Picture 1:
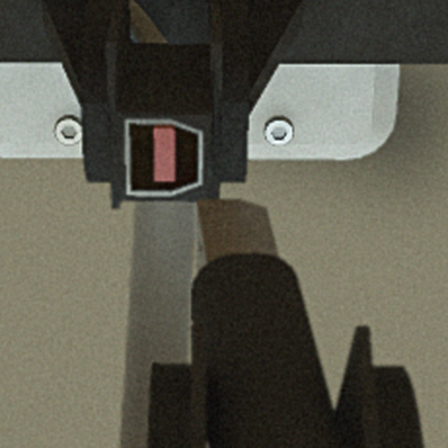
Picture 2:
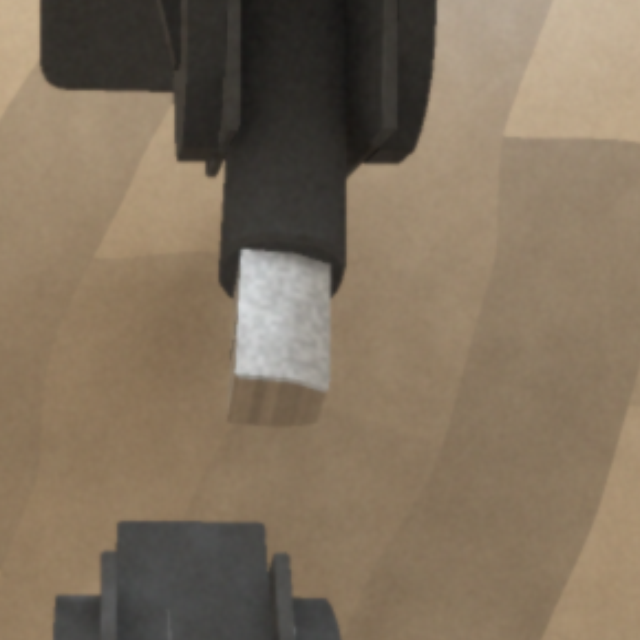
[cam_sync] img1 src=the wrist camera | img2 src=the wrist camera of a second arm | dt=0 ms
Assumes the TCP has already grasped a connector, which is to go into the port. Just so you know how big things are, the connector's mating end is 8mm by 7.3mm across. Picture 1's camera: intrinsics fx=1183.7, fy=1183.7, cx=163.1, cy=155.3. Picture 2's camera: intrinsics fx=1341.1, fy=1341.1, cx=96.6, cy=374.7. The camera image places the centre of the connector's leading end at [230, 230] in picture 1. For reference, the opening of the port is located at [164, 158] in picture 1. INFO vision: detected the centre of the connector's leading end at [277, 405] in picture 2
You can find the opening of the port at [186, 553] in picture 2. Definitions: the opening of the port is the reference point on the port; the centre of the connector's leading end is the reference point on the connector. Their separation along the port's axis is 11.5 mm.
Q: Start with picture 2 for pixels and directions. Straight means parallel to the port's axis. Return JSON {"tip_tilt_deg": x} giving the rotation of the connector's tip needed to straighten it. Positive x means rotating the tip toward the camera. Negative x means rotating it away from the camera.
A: {"tip_tilt_deg": 4}
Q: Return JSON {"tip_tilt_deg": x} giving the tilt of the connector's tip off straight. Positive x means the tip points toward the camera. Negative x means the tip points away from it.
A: {"tip_tilt_deg": -4}
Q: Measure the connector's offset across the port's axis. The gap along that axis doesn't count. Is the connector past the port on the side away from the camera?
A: No
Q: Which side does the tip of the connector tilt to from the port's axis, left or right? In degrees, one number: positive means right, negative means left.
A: -5
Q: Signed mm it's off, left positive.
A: -7.6 mm
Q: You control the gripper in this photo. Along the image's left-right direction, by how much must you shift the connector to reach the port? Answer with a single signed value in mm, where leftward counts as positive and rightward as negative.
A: +7.6 mm
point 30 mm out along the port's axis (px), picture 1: [155, 294]
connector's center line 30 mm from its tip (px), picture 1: [269, 424]
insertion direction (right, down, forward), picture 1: [0.03, -0.40, 0.91]
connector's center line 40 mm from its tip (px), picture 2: [288, 27]
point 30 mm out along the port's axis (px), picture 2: [177, 246]
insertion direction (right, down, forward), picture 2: [-0.01, 0.83, -0.56]
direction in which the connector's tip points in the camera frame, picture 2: [-0.09, 0.87, -0.49]
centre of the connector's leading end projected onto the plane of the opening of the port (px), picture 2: [287, 535]
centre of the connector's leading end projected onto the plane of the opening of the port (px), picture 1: [228, 183]
